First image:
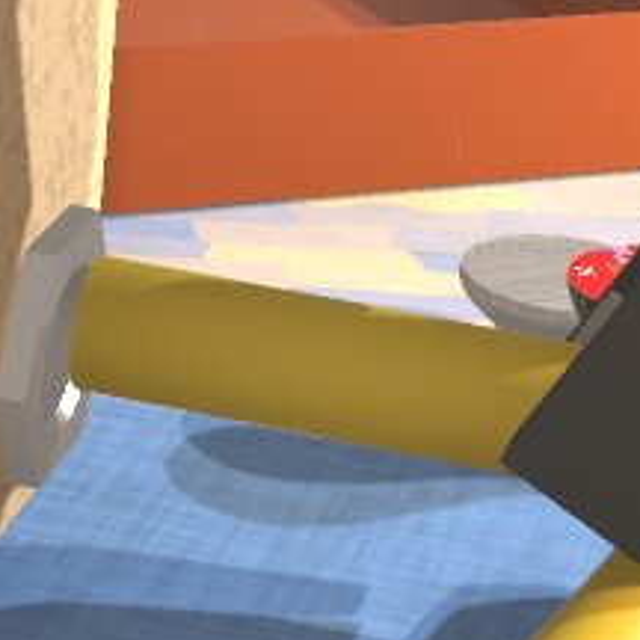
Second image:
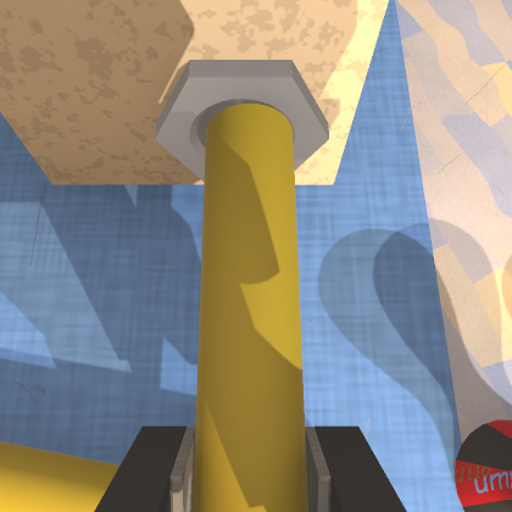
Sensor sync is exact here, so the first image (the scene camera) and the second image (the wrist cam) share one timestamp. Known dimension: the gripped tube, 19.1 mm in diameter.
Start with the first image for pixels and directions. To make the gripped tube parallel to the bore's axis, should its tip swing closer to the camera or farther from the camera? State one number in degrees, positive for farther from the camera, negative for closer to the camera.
0
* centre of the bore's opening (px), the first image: [69, 348]
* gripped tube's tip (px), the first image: [91, 322]
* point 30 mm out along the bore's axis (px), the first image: [277, 389]
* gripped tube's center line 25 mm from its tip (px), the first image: [264, 355]
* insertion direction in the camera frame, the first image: [-0.96, -0.18, 0.22]
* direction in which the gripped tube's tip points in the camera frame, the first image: [-0.96, -0.18, 0.22]
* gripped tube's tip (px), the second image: [249, 136]
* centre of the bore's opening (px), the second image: [242, 139]
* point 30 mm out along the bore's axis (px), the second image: [241, 258]
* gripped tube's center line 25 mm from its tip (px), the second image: [249, 238]
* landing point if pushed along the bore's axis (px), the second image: [249, 127]
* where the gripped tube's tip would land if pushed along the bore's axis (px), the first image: [75, 319]
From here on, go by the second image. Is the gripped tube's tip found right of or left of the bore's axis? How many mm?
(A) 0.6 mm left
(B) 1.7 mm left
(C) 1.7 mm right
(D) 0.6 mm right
C
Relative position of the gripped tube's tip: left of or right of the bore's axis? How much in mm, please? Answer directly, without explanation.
1.7 mm right
